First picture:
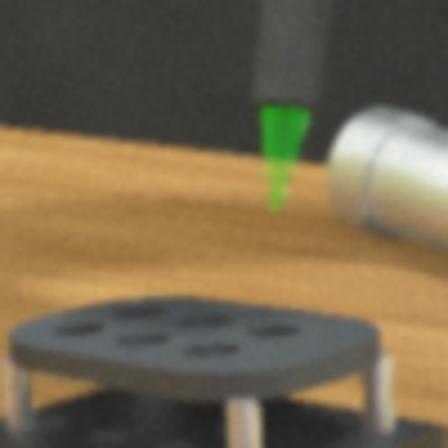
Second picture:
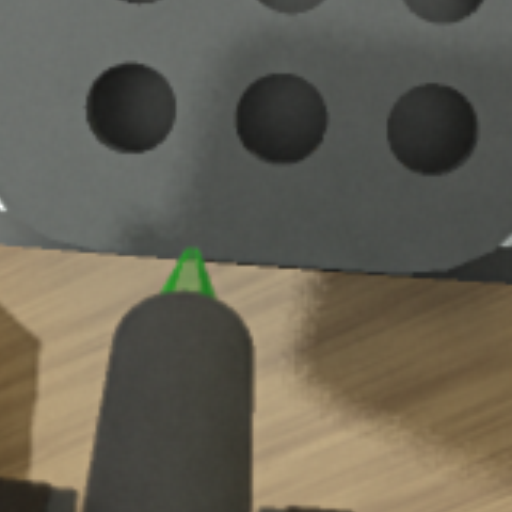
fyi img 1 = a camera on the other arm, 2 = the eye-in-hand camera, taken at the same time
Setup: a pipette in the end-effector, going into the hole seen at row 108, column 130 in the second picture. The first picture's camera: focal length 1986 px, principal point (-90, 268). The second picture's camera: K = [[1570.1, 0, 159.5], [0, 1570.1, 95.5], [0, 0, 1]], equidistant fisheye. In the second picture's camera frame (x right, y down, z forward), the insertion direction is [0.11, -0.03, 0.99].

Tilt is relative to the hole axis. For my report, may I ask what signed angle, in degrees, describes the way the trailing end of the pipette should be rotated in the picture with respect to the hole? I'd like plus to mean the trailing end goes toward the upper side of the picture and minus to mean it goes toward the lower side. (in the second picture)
+18.3°
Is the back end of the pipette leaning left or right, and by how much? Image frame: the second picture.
Right, 2.5°
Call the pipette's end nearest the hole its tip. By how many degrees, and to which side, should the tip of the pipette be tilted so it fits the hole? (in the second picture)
2.5° to the right
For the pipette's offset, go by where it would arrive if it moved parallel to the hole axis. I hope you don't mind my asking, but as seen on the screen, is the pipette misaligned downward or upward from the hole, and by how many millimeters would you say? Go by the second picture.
Downward, 12.9 mm
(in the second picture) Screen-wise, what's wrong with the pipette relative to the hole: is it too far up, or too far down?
It's too far down on the screen.
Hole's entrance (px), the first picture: (273, 331)
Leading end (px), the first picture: (275, 210)
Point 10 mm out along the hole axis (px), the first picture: (270, 273)
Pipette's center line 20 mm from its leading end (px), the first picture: (286, 98)
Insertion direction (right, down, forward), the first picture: [0.09, 0.98, 0.18]
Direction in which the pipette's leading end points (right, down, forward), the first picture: [-0.11, 0.99, -0.07]
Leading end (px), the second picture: (191, 255)
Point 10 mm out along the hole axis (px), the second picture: (118, 112)
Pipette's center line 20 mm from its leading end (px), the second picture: (181, 362)
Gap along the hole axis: 18.4 mm
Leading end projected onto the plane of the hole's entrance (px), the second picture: (207, 232)
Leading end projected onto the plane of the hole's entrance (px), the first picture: (281, 311)
